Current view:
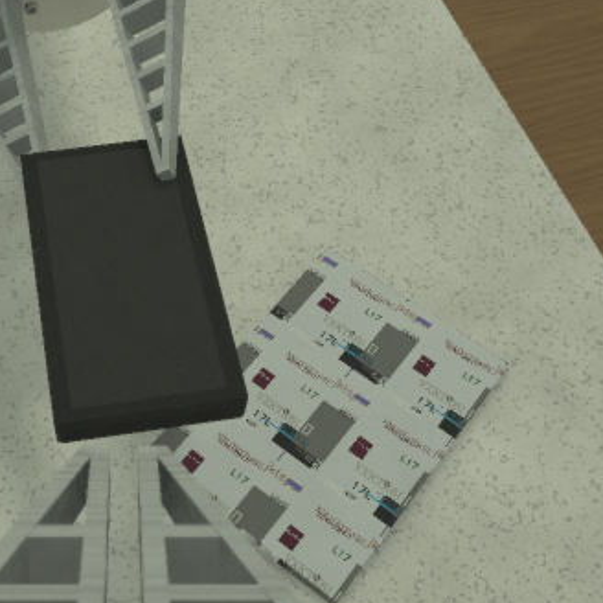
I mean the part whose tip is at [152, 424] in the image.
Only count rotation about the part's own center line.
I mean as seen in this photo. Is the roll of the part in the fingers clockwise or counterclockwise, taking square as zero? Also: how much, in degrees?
clockwise, 26°
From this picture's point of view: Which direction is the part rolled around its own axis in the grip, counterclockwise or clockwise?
clockwise
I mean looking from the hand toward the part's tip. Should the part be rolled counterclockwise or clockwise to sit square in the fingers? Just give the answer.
clockwise
